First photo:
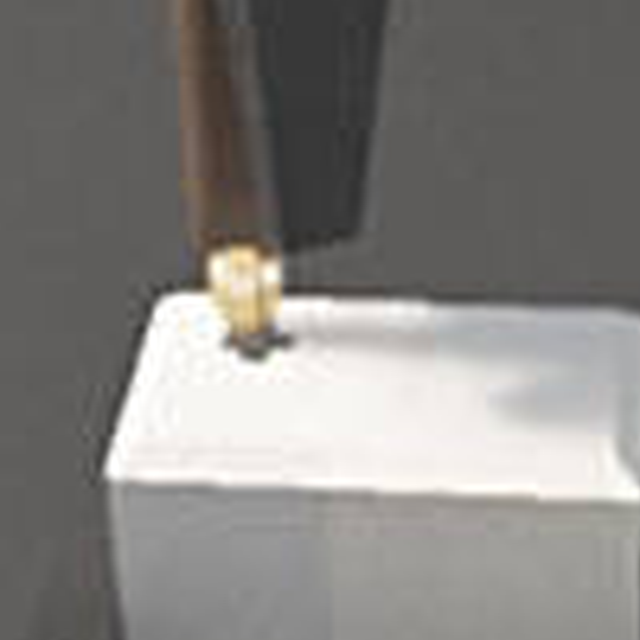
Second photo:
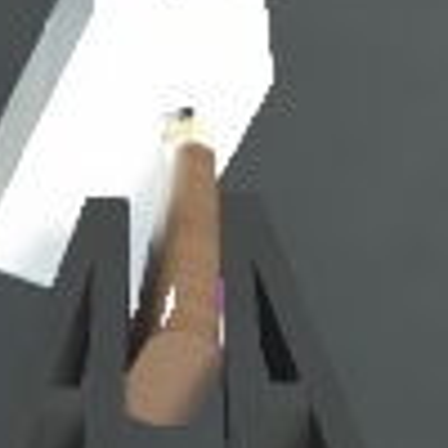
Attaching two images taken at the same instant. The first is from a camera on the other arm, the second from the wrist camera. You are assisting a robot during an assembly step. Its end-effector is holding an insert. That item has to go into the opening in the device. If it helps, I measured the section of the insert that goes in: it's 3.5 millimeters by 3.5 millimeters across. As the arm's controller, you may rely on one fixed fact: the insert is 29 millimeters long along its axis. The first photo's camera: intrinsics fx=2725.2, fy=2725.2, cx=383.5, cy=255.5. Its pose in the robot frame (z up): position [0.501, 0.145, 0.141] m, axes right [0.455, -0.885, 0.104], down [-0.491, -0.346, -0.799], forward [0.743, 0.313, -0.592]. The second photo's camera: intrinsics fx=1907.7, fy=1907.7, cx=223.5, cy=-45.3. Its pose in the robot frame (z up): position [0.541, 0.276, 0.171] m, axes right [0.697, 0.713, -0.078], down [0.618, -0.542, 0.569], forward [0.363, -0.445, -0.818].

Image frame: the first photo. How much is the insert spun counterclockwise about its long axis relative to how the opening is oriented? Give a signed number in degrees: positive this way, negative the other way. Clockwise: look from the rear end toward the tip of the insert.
+1

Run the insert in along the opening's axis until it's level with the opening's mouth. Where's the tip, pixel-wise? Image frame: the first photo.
(245, 332)

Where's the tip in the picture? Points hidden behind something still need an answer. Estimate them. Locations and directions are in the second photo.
(193, 124)

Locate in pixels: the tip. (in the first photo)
(245, 328)

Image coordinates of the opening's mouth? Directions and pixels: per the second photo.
(179, 126)

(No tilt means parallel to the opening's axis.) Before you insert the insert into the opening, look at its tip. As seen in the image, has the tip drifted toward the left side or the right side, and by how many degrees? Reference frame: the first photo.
The left side, 4 degrees

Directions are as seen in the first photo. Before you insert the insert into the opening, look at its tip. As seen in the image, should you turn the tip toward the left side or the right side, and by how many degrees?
The right side, 4 degrees

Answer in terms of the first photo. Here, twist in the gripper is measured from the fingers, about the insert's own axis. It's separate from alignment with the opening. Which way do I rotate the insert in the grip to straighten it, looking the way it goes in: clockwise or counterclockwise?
counterclockwise

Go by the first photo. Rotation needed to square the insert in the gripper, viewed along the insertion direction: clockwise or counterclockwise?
Counterclockwise

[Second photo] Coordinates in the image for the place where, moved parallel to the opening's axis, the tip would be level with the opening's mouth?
(193, 123)

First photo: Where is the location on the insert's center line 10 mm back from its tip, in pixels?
(248, 175)

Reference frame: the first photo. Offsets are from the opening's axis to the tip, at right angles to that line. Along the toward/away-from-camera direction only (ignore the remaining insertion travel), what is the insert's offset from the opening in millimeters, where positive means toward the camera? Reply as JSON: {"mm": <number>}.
{"mm": -1.0}

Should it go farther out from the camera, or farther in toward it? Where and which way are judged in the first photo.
Farther in toward the camera, 1.0 mm.

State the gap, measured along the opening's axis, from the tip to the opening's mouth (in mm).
0.2 mm

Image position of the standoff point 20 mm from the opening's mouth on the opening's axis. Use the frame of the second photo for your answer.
(182, 277)

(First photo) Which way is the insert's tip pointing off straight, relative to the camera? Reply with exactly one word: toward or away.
away

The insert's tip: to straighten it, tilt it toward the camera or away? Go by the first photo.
Toward, by 3°.

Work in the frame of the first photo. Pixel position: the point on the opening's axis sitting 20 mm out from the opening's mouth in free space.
(234, 11)

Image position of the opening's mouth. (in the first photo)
(256, 342)

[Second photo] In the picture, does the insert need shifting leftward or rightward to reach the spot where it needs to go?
It needs shifting leftward.

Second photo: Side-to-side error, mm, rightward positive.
1.1 mm
